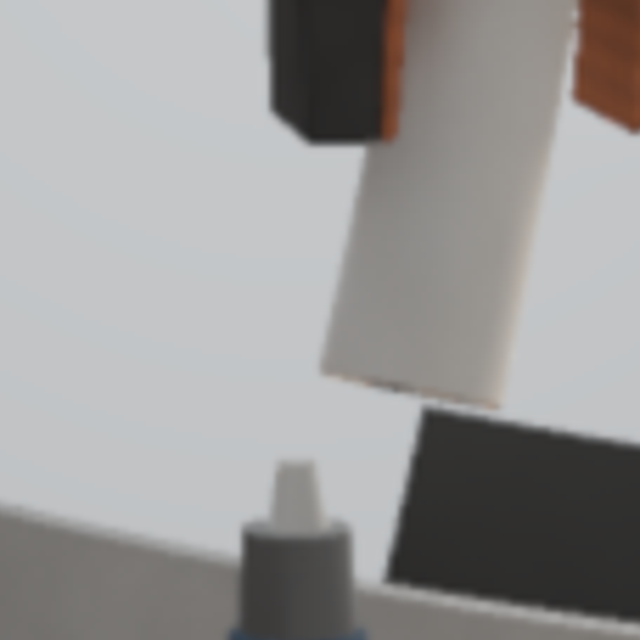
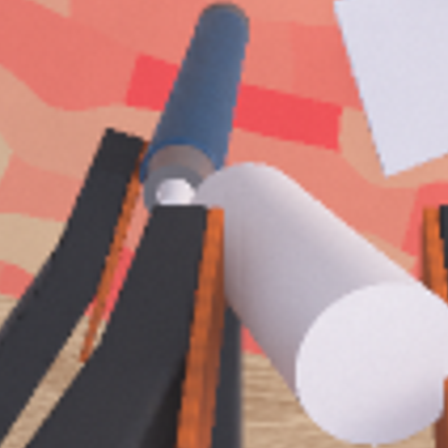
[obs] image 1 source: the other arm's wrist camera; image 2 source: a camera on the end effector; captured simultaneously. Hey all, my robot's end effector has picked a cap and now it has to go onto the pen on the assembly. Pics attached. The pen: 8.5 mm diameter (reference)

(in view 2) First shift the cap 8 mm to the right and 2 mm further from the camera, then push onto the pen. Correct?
No. That move goes the wrong way. Tilt the cap's rear end 13 degrees to the left and 7 degrees further from the camera, pivoting on its leading end. Shift the cap 8 mm to the left and 2 mm further from the camera. Then push it straight on.
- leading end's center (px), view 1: (409, 392)
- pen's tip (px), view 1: (296, 459)
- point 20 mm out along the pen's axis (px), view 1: (296, 176)
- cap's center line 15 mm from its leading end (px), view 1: (450, 189)
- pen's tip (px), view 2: (171, 208)
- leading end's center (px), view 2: (246, 221)
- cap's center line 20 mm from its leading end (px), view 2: (292, 270)
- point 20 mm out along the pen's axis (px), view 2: (153, 271)
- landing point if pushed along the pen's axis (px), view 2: (247, 209)
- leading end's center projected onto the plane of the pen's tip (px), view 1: (409, 452)
